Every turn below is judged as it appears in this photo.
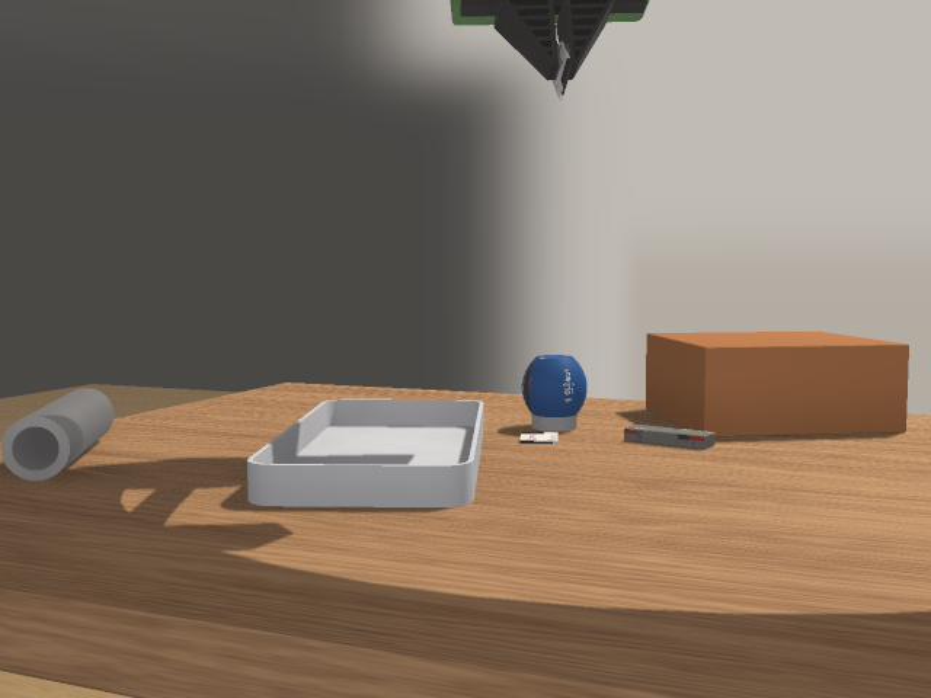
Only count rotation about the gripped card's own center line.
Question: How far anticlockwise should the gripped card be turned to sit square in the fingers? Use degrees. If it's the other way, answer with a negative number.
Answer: 10.3
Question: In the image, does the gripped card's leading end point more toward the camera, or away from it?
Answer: Toward
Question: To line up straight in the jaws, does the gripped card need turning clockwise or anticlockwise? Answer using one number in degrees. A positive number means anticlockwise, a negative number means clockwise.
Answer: 10.3
